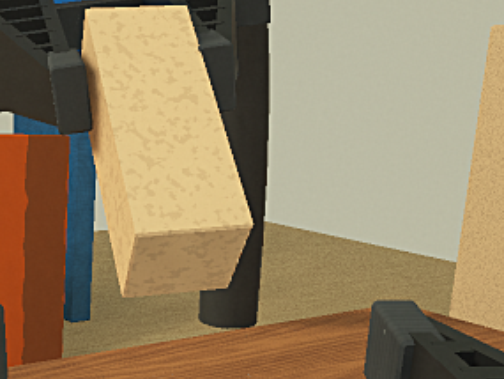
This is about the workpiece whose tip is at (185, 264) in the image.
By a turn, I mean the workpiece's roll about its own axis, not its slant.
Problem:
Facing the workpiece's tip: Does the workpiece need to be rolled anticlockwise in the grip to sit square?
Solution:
yes
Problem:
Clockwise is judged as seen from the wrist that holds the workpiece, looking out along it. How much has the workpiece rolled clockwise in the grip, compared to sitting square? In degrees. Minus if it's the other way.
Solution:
-7
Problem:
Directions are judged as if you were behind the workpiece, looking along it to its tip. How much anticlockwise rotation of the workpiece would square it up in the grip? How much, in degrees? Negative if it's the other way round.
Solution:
-7
